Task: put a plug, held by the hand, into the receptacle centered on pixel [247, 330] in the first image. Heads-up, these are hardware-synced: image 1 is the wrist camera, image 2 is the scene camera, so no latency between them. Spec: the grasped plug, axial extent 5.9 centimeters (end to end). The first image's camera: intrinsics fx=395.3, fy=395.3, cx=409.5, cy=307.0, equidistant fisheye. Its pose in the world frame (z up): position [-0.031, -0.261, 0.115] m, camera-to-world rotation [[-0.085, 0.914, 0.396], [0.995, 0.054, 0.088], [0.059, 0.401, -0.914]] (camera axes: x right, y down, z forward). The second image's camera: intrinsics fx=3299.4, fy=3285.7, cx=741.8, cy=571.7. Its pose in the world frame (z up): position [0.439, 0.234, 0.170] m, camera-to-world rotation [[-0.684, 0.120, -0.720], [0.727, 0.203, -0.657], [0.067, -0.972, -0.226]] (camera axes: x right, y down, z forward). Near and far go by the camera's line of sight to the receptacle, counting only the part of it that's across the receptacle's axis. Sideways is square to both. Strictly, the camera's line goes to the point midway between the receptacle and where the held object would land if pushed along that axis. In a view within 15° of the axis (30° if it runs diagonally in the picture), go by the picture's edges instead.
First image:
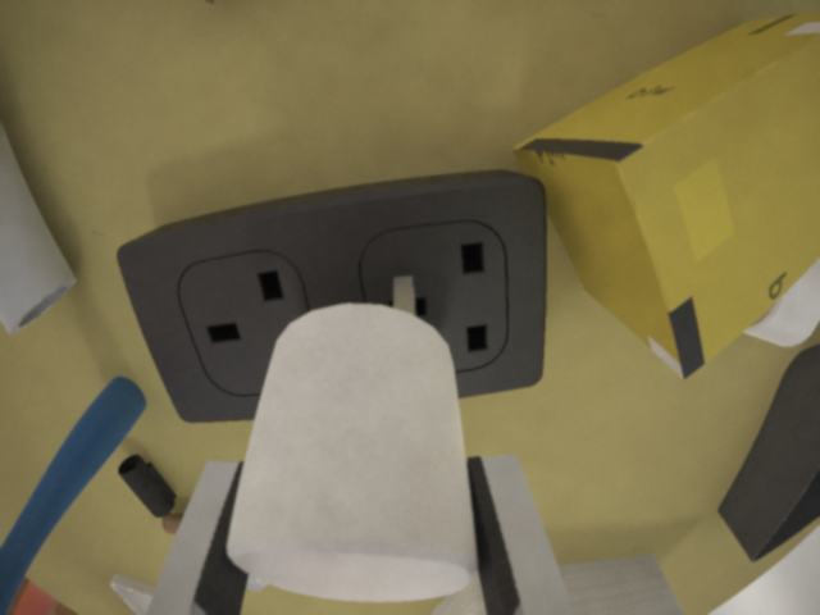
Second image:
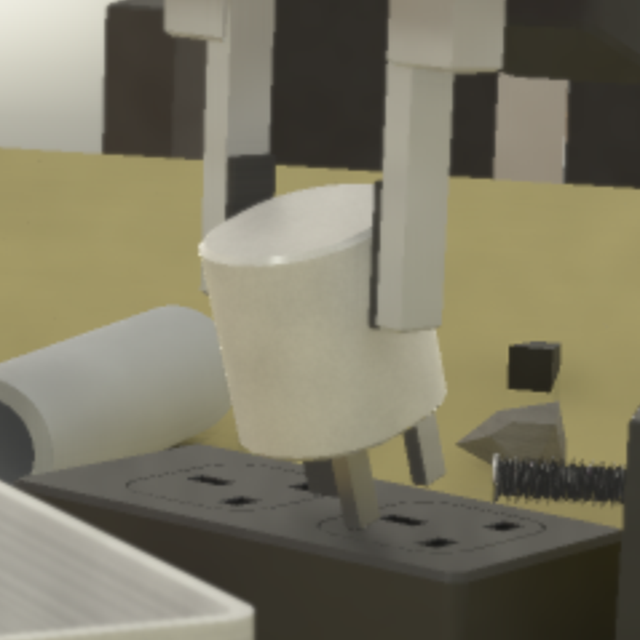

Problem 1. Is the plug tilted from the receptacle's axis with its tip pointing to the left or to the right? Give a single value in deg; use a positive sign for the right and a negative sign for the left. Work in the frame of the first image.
-5
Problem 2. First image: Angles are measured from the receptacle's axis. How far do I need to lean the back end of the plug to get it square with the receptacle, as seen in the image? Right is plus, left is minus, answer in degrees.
-5°
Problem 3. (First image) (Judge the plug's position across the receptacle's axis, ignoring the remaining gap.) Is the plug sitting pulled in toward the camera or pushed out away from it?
Pulled in toward the camera, 16.2 mm.
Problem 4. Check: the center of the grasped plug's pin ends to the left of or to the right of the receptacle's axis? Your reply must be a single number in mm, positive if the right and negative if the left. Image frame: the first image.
28.6
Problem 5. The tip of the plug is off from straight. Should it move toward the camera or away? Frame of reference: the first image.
away
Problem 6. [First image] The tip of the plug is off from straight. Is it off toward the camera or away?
toward
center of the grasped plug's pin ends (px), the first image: [370, 326]
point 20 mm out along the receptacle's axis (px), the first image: [221, 371]
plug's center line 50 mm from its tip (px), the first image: [359, 531]
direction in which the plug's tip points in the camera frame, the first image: [-0.03, -0.64, 0.77]
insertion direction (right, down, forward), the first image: [-0.06, -0.40, 0.91]
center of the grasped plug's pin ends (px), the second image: [359, 497]
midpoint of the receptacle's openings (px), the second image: [238, 486]
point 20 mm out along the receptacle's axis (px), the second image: [241, 391]
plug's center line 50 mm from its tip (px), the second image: [313, 264]
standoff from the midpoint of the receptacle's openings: 3.4 mm
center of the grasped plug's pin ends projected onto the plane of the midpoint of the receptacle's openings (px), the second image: [359, 513]
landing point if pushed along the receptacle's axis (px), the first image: [370, 320]
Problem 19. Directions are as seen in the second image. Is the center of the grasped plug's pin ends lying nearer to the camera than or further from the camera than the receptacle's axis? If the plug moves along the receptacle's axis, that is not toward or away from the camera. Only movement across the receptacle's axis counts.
nearer
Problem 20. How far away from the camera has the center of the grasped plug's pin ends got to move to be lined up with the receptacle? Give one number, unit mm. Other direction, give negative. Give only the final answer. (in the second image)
21.8
